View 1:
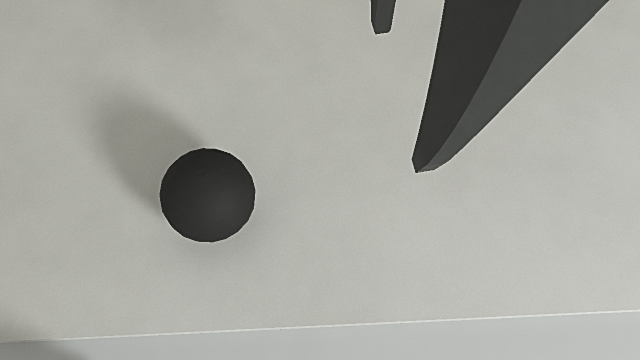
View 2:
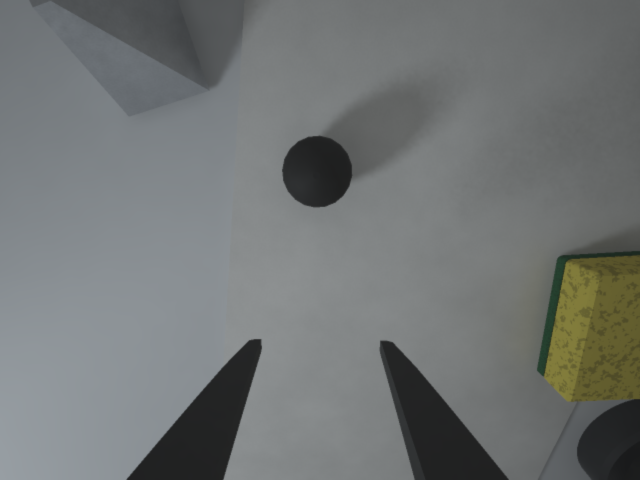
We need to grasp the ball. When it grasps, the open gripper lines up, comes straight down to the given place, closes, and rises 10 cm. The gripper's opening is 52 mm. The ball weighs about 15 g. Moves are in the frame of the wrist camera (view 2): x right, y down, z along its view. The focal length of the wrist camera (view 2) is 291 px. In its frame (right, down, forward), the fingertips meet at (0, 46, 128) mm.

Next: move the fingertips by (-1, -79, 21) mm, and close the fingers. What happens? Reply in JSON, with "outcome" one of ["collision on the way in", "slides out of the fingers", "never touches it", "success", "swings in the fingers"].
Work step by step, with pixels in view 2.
Open fingertips: (268, 174) and (370, 175)
Their height above the table: 20 mm
Way in: clear.
The fingers overlap it by 16 mm from their tips.
Width at the pads: 34 mm
Once gripped, the pads press on it about 10° from head-on.
Weight: about 15 g
Center of mass: (317, 172), 1 mm horizontally from the middle of where it's gripped
The pads can hold that.
Answer: {"outcome": "success"}

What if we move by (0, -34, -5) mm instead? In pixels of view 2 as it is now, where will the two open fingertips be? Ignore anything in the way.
(259, 266) and (382, 268)

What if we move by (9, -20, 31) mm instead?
(289, 286) and (384, 287)

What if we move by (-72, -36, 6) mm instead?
(108, 261) and (220, 262)

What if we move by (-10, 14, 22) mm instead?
(251, 355) and (352, 356)

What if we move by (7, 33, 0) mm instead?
(277, 418) and (396, 420)

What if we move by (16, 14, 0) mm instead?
(296, 376) and (415, 378)

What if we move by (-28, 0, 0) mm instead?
(197, 343) and (315, 345)
